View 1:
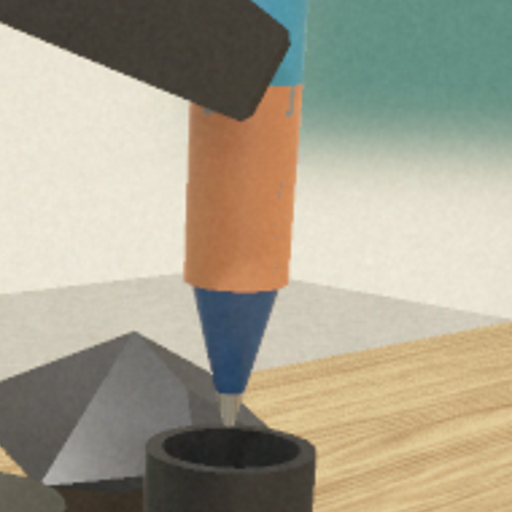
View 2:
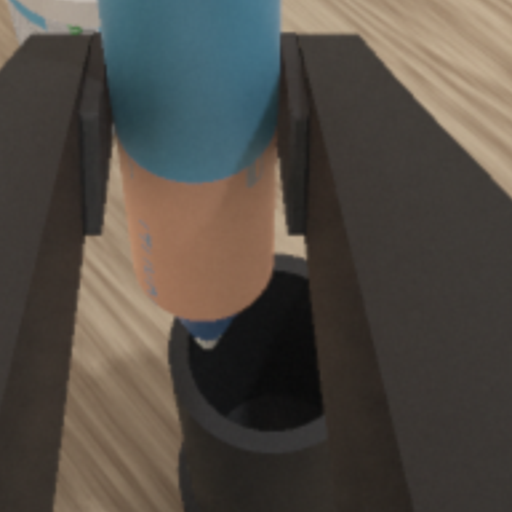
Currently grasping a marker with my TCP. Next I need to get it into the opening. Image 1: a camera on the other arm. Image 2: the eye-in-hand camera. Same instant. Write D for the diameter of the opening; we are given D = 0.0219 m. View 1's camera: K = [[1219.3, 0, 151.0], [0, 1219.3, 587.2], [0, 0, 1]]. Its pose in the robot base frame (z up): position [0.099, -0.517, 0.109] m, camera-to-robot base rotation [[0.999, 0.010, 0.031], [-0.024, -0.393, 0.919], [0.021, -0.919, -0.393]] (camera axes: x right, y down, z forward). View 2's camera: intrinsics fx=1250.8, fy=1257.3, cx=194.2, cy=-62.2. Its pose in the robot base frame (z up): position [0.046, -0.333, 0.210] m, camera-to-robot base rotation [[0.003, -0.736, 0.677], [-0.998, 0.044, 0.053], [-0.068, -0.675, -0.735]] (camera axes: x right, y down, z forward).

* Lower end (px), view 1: (228, 424)
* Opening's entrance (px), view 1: (231, 447)
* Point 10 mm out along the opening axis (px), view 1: (234, 384)
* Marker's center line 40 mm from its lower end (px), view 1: (241, 167)
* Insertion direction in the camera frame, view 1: [-0.02, 0.92, 0.39]
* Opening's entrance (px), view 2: (271, 347)
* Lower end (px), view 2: (208, 343)
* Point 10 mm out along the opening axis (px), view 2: (269, 311)
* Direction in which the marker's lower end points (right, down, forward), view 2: [0.03, 0.68, 0.73]
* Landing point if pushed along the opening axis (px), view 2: (208, 347)
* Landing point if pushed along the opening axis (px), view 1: (227, 433)
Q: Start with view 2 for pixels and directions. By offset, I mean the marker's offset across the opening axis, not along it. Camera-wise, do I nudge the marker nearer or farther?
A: nearer
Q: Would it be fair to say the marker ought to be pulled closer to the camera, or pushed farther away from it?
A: pulled
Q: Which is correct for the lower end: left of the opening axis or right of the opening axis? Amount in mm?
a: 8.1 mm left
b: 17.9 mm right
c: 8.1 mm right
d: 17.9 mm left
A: a
